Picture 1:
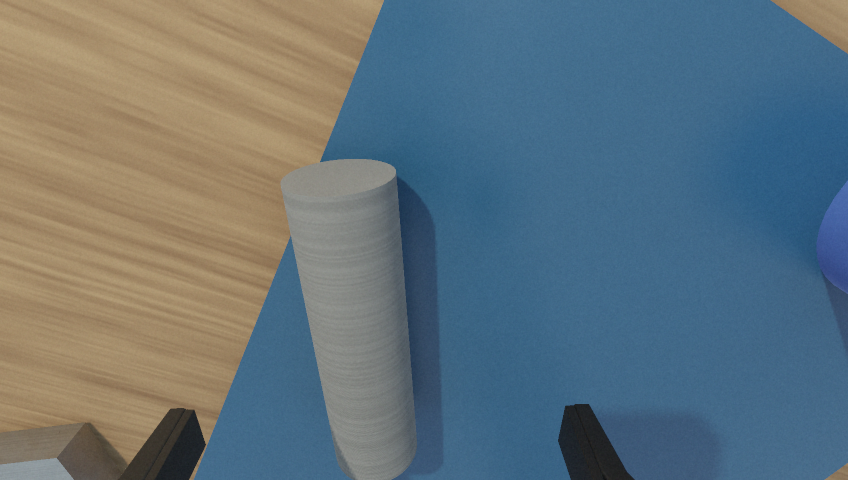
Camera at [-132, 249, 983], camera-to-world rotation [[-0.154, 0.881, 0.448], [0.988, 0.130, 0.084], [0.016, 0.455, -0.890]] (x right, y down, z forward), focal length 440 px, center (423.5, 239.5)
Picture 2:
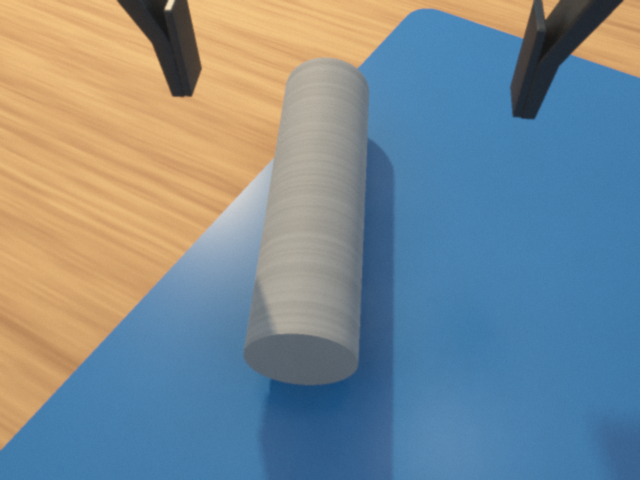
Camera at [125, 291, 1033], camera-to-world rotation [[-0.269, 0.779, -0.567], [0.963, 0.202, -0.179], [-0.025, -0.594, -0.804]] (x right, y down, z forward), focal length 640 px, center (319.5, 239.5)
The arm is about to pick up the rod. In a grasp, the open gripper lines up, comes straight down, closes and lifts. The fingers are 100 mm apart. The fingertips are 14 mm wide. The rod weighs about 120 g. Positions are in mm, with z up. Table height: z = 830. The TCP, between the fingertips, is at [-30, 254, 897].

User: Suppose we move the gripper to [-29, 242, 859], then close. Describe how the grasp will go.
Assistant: It slips out of the fingers as they lift.

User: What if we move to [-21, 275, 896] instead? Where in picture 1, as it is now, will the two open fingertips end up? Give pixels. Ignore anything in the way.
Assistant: [277, 452] and [619, 448]

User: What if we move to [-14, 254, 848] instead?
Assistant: [258, 350] and [512, 348]

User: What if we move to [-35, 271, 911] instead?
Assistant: [243, 468] and [649, 463]

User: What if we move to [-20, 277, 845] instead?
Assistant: [319, 340] and [571, 338]

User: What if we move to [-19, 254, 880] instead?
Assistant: [226, 405] and [535, 402]

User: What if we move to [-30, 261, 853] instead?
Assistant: [271, 328] and [543, 326]

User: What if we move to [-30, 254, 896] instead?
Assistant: [202, 424] and [560, 420]
